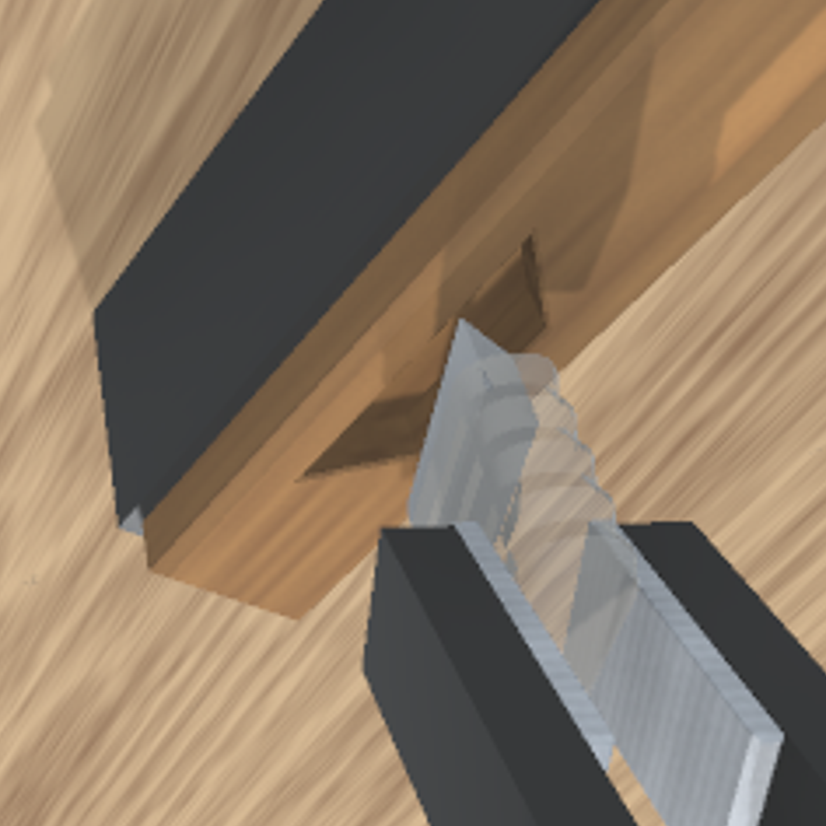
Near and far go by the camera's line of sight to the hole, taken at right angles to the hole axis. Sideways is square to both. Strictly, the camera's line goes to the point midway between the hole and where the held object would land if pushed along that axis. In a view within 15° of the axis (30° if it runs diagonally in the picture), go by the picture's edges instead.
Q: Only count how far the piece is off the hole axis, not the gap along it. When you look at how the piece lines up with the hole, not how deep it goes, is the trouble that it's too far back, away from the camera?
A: Yes
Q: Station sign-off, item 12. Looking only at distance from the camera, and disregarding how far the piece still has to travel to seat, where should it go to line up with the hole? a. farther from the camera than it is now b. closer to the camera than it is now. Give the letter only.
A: b
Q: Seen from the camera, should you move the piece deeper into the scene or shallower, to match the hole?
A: Shallower
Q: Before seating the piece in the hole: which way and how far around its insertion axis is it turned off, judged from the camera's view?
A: counterclockwise 28.6°
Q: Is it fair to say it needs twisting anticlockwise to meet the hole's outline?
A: No
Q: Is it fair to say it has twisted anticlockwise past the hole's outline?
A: Yes
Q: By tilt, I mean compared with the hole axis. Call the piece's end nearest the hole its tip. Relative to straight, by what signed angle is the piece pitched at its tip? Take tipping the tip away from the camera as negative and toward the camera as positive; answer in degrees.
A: +3.2°
